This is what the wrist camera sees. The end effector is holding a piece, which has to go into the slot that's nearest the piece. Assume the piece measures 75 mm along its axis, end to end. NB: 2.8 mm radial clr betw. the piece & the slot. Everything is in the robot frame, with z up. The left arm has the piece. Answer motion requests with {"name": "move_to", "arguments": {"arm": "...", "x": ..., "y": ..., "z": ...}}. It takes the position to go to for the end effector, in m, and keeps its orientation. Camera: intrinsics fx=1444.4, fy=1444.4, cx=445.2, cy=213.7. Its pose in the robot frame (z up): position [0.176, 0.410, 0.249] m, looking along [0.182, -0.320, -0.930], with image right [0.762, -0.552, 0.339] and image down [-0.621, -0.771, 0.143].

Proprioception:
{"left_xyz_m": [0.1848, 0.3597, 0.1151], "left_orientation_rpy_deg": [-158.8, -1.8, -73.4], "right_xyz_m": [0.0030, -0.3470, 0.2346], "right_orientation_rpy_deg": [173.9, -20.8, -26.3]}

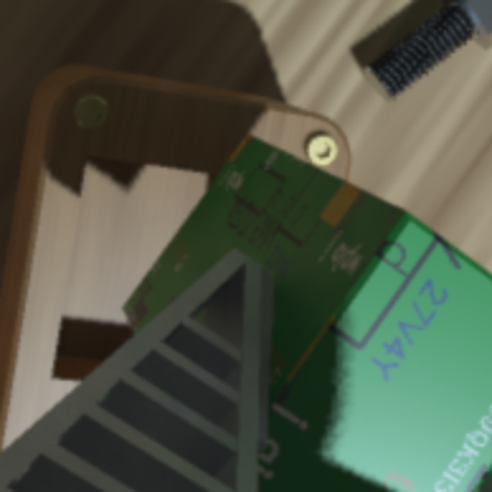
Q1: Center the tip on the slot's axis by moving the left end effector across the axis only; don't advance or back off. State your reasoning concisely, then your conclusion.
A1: Now at [0.1848, 0.3597, 0.1151]
Move by [-0.0105, -0.0012, 0.0000]
x: 0.1848 - 0.0105 = 0.1743
y: 0.3597 - 0.0012 = 0.3585
z: 0.1151 + 0.0000 = 0.1151
Answer: {"name": "move_to", "arguments": {"arm": "left", "x": 0.1743, "y": 0.3585, "z": 0.1151}}
